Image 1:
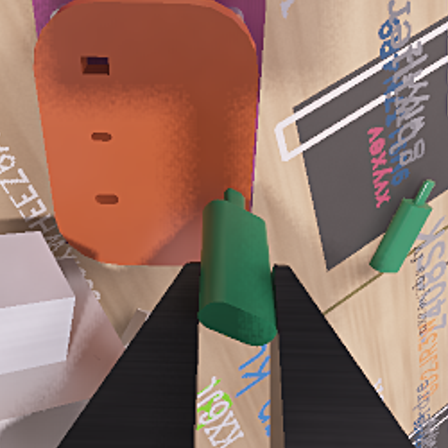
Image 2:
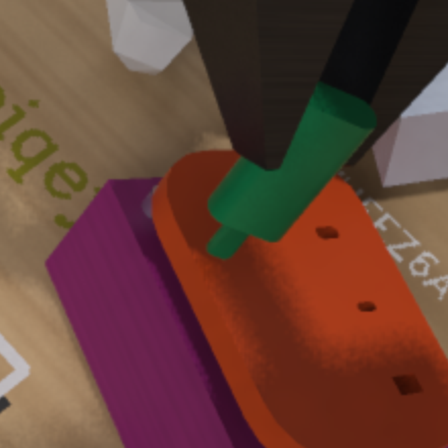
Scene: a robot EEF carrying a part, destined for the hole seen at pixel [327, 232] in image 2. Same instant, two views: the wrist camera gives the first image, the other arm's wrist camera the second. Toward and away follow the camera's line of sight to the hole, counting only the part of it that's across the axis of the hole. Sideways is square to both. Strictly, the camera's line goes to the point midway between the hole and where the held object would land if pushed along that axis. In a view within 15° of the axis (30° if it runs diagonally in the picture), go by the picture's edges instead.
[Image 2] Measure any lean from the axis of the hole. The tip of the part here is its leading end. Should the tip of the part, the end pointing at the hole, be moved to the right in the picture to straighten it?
No

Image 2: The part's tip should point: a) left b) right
a

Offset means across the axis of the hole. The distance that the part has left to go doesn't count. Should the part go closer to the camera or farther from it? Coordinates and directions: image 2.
Farther

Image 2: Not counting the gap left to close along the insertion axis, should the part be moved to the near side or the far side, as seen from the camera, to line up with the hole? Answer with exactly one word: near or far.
far

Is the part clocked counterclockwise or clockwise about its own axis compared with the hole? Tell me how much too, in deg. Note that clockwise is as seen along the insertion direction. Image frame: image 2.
Clockwise, 29 degrees

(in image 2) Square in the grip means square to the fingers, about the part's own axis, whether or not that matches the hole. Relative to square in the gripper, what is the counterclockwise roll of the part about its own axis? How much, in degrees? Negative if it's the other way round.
-29

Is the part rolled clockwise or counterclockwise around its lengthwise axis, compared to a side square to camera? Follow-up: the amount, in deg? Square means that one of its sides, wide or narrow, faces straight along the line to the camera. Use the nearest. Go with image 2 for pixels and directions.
Hard to tell from this view: somewhere between 2 degrees counterclockwise and 30 degrees counterclockwise. I'd look again from closer, or from another side.
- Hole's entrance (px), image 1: (106, 199)
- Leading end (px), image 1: (233, 193)
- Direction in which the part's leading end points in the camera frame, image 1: [0.02, -0.57, 0.82]
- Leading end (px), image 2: (217, 253)
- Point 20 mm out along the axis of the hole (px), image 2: (392, 164)
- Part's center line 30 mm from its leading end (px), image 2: (311, 135)
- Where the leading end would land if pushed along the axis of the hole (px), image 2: (212, 258)
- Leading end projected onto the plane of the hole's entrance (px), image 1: (233, 189)
